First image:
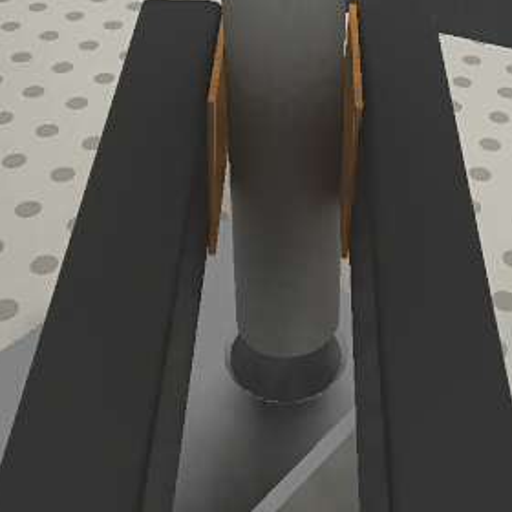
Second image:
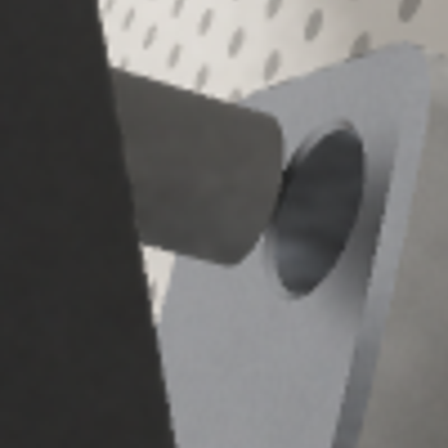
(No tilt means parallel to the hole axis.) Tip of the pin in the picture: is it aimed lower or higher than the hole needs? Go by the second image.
higher
